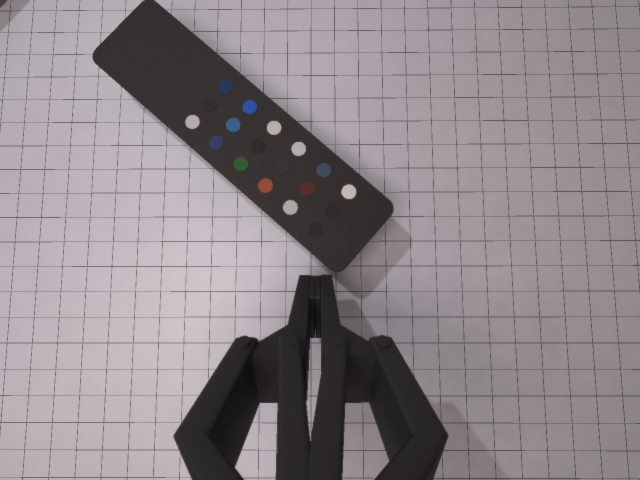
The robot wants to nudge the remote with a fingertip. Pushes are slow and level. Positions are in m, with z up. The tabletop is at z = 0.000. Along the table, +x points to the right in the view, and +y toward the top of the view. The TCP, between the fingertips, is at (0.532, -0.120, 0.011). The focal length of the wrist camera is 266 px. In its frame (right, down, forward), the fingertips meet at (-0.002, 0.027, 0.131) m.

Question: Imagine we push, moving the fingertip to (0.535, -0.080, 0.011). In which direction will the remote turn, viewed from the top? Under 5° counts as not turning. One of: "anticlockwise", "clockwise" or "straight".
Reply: anticlockwise

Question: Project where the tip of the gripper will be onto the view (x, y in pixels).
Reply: (321, 214)

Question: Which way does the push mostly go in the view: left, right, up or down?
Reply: up
